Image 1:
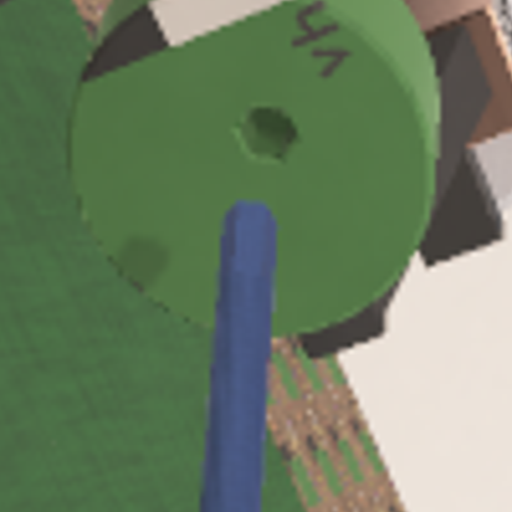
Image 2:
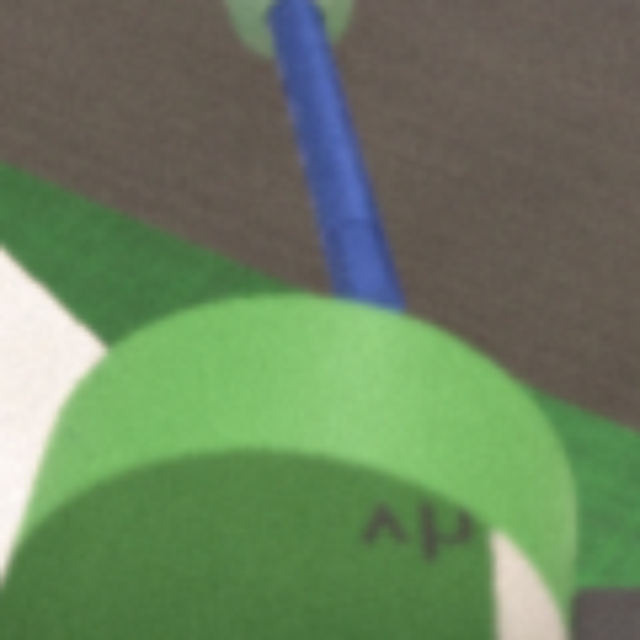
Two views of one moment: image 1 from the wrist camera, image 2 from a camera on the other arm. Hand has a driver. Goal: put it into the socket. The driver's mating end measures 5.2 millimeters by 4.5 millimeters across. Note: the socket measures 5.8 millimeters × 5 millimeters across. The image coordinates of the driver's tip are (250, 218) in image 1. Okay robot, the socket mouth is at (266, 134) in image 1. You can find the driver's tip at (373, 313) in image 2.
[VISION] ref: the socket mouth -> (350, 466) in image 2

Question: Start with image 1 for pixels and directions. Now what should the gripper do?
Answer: Swing the driver's tail end 5° to the left and 14° toward the viewer, pivoting on its leading end. Then push it straight in.
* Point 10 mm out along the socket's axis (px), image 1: (257, 179)
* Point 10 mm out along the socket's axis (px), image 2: (365, 377)
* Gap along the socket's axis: 18 mm
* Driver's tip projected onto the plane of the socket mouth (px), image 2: (348, 466)
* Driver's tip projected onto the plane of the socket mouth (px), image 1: (267, 136)
